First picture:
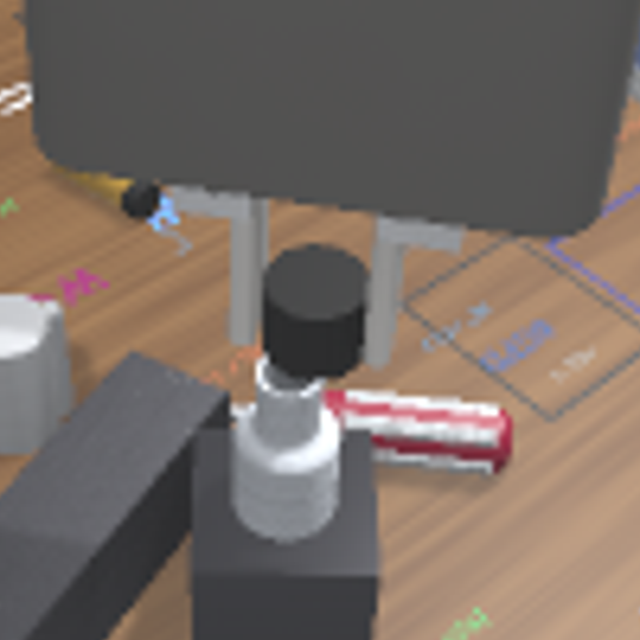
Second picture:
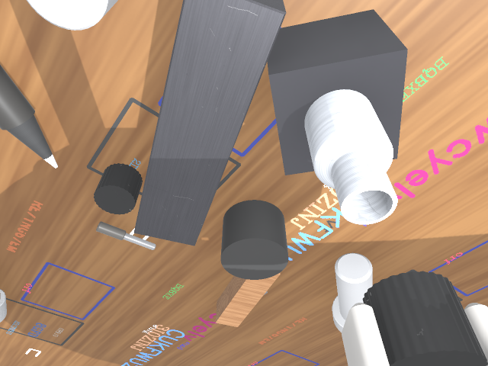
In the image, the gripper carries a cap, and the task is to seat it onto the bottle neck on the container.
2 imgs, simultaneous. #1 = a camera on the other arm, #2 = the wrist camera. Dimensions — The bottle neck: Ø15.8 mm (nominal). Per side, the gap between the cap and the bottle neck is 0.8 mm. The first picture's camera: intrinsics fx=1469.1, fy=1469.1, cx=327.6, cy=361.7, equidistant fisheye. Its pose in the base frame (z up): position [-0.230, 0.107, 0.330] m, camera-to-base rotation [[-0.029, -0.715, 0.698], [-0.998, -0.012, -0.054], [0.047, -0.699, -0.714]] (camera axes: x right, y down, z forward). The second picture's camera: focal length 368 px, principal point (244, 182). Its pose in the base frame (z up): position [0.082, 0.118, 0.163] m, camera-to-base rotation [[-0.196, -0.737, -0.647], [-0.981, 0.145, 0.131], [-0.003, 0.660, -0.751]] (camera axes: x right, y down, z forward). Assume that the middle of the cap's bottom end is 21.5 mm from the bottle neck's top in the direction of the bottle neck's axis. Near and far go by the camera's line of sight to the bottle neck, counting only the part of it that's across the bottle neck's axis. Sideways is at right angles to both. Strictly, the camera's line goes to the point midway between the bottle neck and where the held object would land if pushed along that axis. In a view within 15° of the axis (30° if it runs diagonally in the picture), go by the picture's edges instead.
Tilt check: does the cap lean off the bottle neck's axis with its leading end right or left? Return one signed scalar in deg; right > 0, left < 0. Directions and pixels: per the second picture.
1
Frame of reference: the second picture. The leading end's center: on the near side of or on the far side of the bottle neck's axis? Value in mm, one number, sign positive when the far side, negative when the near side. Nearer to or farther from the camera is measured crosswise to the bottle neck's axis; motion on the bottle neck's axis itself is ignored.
13
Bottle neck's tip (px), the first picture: (289, 372)
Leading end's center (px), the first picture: (314, 344)
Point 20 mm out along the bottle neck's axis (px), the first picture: (292, 308)
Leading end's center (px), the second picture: (406, 295)
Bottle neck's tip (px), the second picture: (369, 206)
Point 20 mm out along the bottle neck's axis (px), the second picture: (390, 264)
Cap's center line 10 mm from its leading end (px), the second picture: (419, 333)
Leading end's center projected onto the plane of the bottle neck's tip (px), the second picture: (383, 232)
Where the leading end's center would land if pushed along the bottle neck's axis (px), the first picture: (310, 412)
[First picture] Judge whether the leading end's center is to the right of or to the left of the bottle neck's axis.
Right
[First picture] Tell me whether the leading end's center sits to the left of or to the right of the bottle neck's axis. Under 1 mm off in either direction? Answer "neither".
Right
